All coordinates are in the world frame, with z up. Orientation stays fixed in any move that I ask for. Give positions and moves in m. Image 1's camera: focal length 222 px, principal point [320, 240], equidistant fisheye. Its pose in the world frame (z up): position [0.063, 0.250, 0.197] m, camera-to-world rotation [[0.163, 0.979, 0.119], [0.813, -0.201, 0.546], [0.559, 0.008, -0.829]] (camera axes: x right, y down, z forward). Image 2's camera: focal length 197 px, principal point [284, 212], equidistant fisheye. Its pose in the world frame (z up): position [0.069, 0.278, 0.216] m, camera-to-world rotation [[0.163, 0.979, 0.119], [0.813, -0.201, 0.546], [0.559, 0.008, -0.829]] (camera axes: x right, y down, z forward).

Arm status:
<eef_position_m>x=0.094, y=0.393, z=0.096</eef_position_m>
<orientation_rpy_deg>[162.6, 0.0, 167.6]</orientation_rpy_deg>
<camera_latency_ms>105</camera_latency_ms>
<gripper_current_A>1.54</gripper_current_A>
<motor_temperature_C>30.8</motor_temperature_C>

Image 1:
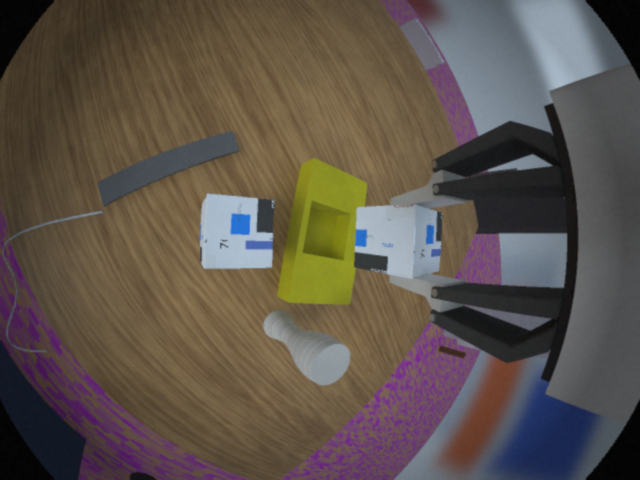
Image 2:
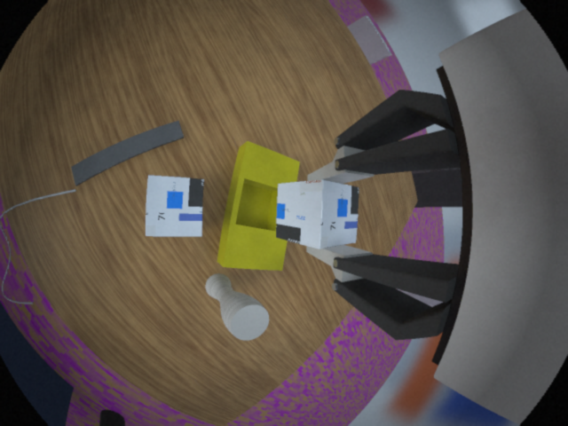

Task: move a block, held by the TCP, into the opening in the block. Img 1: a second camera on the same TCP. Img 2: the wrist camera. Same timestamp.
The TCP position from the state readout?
x=0.094, y=0.393, z=0.096
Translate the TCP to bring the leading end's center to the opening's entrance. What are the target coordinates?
x=0.085, y=0.378, z=0.053
